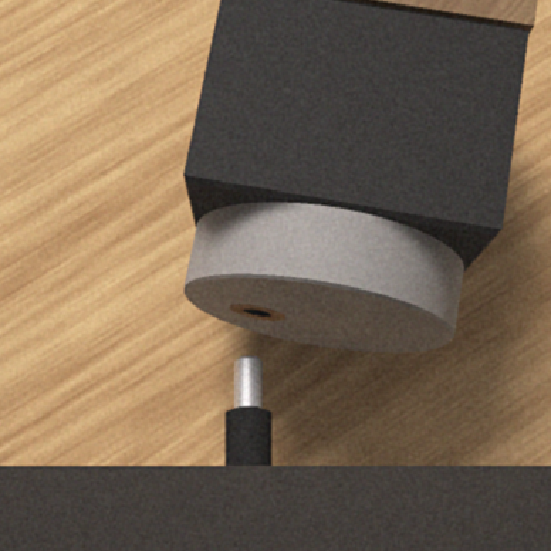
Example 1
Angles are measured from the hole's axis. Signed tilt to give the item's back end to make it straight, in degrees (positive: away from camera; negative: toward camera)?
+9°
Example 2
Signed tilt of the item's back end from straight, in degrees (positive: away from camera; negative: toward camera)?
-9°
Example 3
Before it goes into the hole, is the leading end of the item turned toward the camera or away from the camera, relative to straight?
away
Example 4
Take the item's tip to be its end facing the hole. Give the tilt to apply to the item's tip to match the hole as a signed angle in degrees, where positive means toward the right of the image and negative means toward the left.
+10°
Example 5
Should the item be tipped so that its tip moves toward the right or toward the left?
Its tip should move toward the right.
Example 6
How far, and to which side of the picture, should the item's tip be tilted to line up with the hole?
10° to the right
